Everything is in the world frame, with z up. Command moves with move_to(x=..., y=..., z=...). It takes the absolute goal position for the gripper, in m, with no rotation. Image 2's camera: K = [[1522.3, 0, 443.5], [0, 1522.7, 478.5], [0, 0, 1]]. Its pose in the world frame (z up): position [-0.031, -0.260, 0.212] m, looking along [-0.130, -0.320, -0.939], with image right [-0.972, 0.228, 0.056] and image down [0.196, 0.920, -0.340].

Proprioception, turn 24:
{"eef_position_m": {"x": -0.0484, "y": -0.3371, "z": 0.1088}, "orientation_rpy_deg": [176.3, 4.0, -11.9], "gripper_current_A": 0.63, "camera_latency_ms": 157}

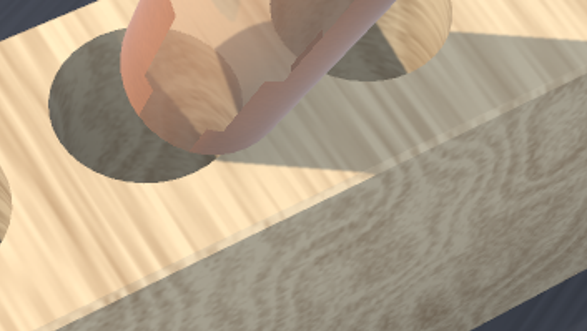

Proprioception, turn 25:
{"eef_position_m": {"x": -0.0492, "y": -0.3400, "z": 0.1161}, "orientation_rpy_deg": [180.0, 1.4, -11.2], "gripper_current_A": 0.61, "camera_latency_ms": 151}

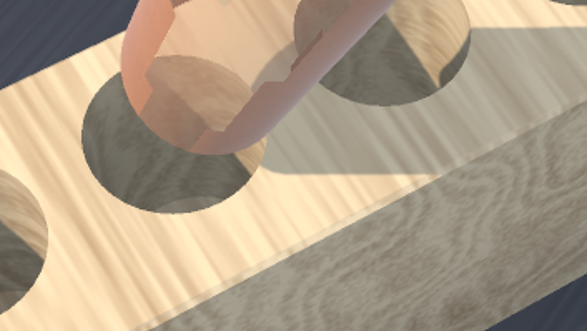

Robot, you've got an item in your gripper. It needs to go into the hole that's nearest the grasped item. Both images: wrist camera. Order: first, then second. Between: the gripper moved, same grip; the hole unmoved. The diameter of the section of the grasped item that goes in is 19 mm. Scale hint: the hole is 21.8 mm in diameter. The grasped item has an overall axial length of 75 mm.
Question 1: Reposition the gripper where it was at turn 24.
move_to(x=-0.0484, y=-0.3371, z=0.1088)
